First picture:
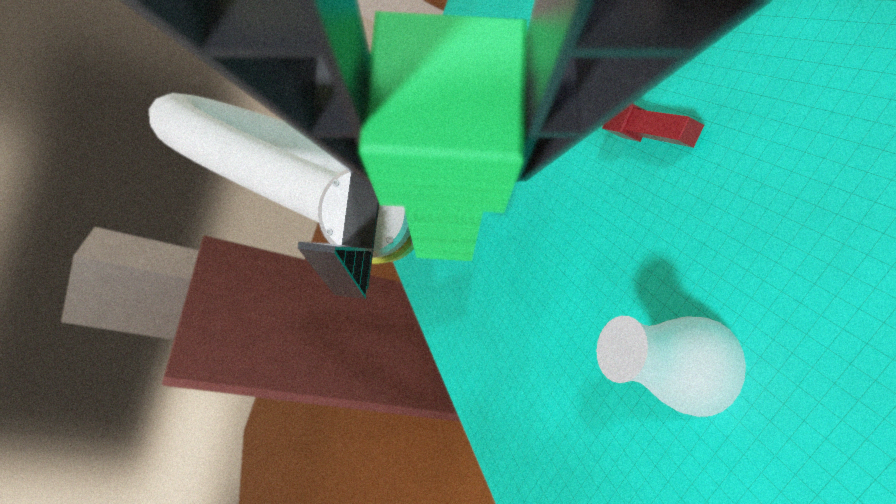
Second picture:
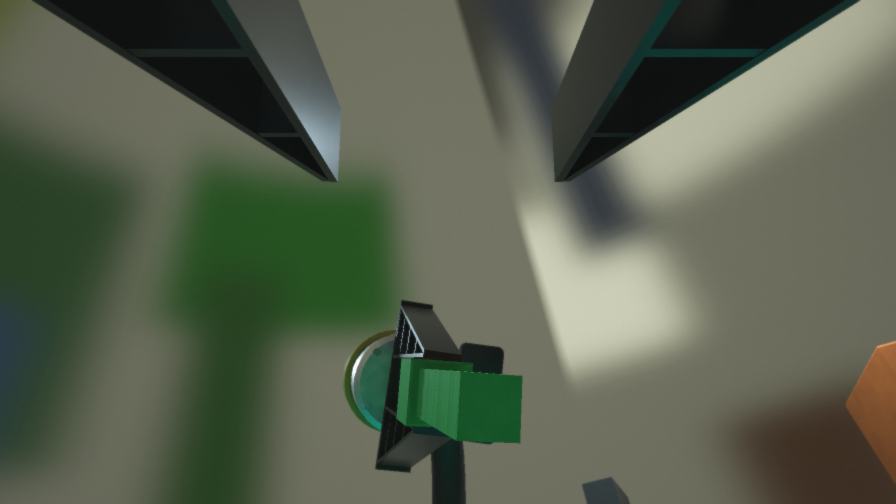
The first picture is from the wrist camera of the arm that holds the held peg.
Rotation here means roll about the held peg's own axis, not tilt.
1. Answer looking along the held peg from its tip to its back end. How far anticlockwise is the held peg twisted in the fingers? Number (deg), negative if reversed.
4
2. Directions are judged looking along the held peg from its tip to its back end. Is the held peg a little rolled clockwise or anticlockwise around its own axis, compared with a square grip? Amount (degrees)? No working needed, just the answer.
4° anticlockwise
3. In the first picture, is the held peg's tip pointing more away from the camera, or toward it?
Away
